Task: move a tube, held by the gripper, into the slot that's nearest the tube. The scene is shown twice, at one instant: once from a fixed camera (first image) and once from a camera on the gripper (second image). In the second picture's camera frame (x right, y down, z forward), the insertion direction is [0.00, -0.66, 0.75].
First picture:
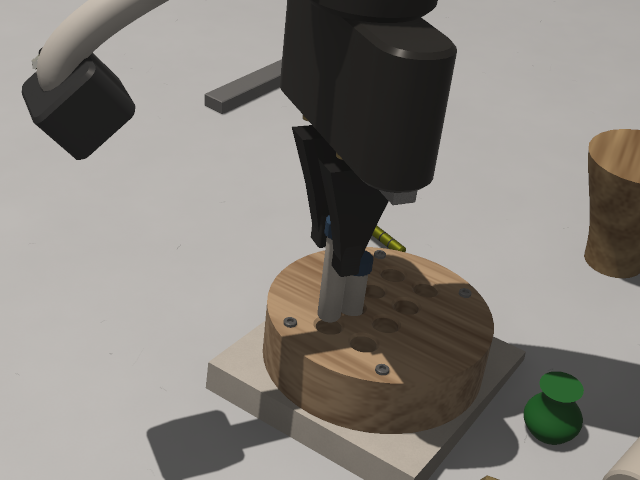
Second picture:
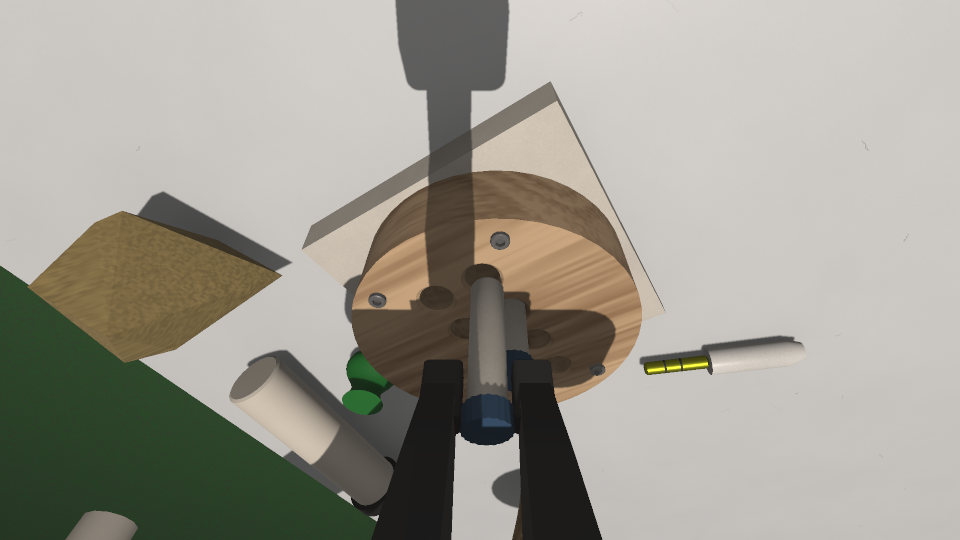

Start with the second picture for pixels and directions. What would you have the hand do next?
Shift the tube 2 mm to the left. Then guide it straight in.
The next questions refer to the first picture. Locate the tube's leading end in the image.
(328, 315)
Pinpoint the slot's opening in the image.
(329, 324)
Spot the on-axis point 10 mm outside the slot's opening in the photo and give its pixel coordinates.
(331, 307)
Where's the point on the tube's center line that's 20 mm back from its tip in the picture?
(333, 279)
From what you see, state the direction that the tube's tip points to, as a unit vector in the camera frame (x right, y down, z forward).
[-0.10, 0.85, 0.52]
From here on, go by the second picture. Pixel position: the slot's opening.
(482, 279)
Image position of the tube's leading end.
(487, 287)
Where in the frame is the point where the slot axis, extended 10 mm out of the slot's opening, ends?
(482, 301)
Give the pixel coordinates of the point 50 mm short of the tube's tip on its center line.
(487, 432)
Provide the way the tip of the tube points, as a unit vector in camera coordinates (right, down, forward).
[-0.01, -0.66, 0.75]
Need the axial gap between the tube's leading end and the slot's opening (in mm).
4 mm
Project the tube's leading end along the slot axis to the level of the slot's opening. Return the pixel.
(487, 279)
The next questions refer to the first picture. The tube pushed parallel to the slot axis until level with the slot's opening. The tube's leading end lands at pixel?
(327, 322)
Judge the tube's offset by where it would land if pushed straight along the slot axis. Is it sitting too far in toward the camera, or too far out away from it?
Too far out away from it
